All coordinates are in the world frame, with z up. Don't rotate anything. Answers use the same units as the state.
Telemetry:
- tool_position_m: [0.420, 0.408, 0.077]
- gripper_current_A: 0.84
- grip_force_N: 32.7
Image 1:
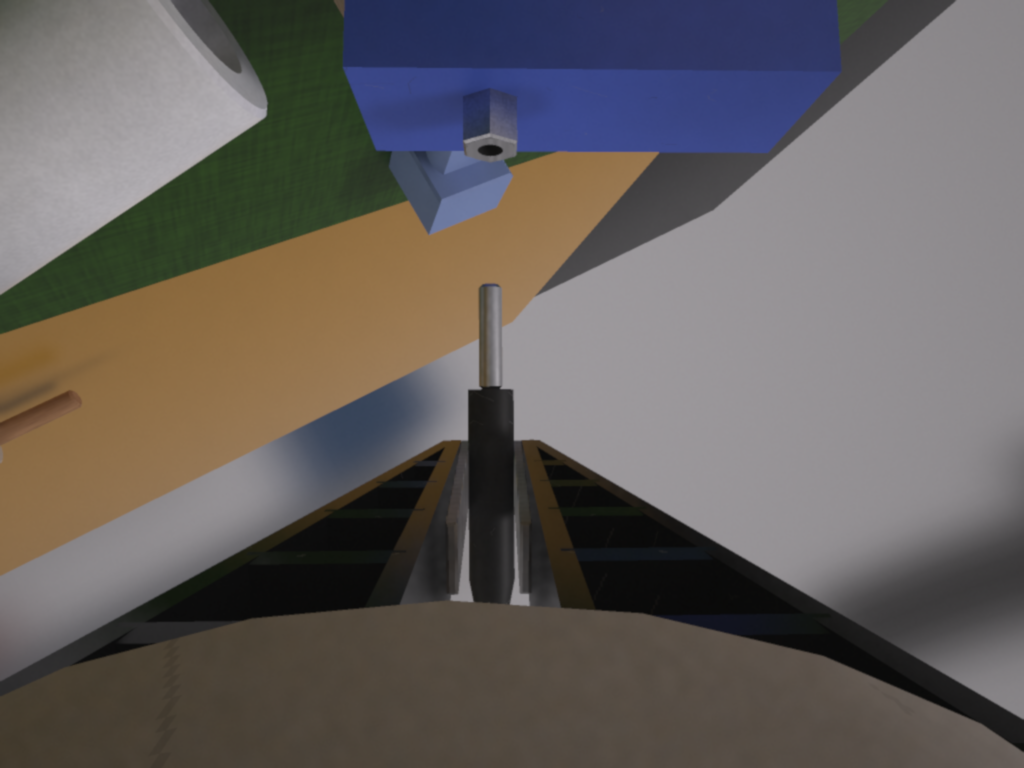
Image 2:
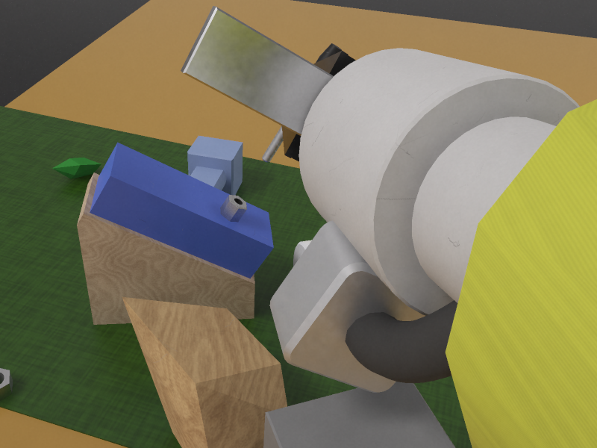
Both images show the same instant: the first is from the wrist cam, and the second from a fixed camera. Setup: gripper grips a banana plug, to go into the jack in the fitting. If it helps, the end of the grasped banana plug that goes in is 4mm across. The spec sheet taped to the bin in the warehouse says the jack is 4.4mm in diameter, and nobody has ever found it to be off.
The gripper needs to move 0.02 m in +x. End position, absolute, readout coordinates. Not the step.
[0.440, 0.408, 0.077]
